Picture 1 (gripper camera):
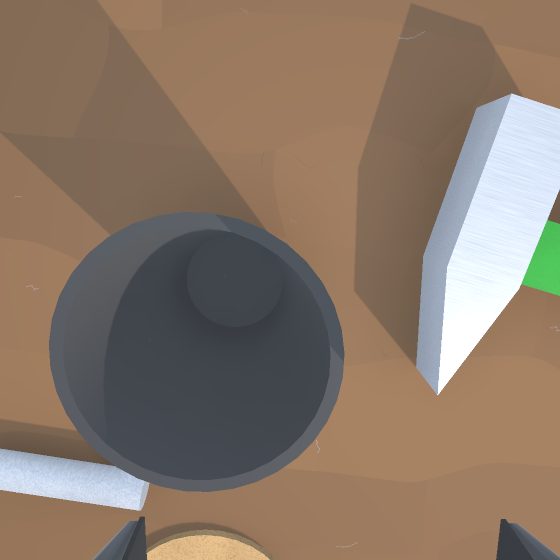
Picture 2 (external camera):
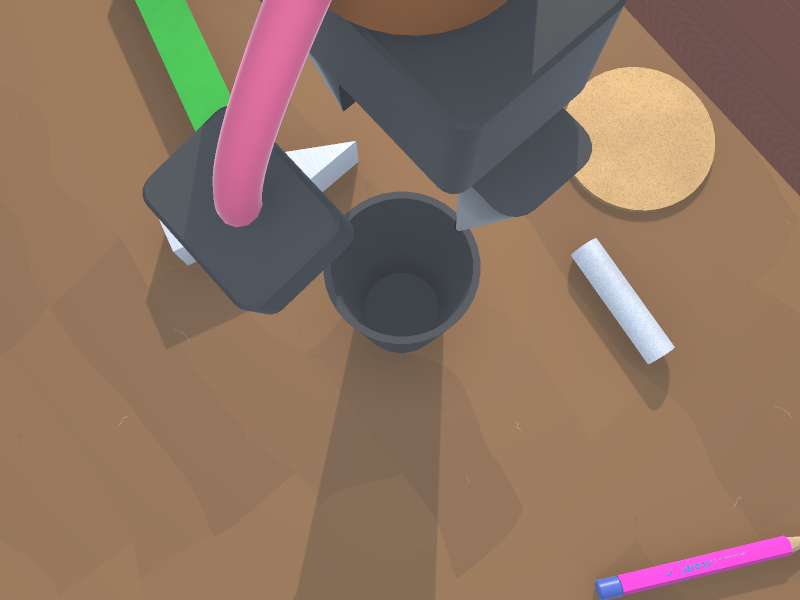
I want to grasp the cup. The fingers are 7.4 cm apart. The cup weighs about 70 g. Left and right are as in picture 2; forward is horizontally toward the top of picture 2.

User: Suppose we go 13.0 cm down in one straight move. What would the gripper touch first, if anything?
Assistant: The cup
